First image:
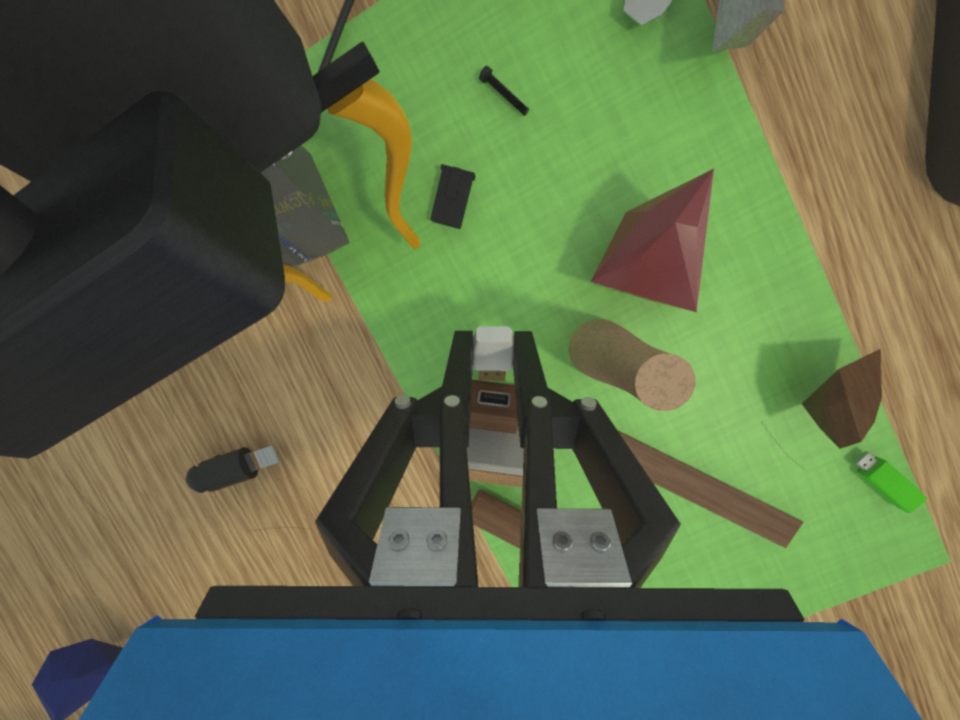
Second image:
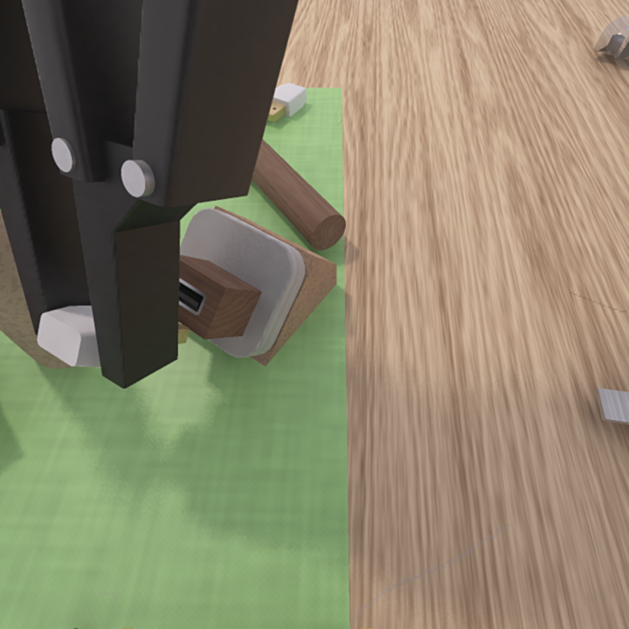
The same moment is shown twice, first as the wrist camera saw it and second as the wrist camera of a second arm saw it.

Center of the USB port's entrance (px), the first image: (494, 398)
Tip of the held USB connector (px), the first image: (491, 376)
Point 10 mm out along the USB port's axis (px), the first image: (494, 388)
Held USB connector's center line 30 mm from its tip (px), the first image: (493, 336)
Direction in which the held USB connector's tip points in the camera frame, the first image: [-0.02, 0.56, 0.83]
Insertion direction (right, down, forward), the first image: [-0.01, 0.52, 0.85]
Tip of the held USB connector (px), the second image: (172, 328)
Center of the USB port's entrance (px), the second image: (185, 294)
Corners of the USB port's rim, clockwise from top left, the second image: (173, 277), (204, 296), (197, 312), (167, 292)
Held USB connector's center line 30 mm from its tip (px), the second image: (63, 338)
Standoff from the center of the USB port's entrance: 2.3 mm
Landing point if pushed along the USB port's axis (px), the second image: (178, 327)
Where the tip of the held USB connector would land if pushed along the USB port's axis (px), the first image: (491, 379)
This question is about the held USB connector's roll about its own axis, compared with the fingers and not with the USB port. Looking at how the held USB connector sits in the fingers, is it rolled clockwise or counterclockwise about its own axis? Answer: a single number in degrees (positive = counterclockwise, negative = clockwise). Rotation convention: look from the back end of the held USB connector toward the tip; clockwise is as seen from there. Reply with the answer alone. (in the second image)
0
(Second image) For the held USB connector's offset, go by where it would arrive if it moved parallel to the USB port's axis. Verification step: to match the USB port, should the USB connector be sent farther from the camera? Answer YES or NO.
NO
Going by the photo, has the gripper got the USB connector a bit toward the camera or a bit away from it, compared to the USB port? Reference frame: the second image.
A bit away from the camera, 2.3 mm.
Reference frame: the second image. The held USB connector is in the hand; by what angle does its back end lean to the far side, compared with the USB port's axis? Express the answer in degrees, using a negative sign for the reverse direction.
1
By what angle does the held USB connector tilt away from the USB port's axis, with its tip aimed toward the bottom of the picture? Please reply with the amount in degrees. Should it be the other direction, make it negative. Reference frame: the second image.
-3
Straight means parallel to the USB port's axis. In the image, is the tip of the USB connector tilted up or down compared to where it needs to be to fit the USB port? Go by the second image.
up
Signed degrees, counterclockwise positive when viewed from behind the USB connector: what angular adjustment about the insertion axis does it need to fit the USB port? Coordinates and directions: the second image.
-7
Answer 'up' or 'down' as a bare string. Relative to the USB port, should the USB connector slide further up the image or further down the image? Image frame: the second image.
up
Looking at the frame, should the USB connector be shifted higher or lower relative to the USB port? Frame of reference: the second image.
Higher
